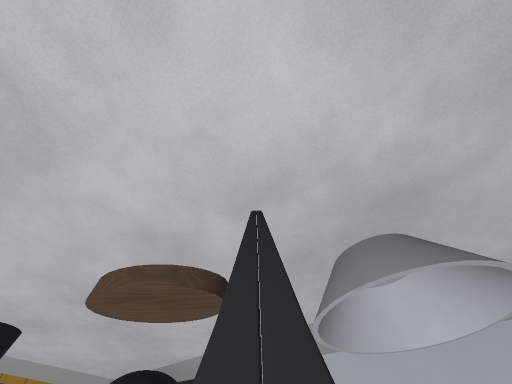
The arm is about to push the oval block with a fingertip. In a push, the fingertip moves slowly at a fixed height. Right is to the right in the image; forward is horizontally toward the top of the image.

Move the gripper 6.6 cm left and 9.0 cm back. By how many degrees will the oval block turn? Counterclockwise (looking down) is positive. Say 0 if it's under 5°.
-22

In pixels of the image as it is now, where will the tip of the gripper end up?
(176, 297)

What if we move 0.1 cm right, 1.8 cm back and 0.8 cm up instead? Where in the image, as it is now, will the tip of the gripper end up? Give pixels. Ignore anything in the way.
(259, 246)

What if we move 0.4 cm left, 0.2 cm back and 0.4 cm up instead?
(250, 222)

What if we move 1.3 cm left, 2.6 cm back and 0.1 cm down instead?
(236, 242)

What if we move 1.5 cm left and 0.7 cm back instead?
(231, 222)
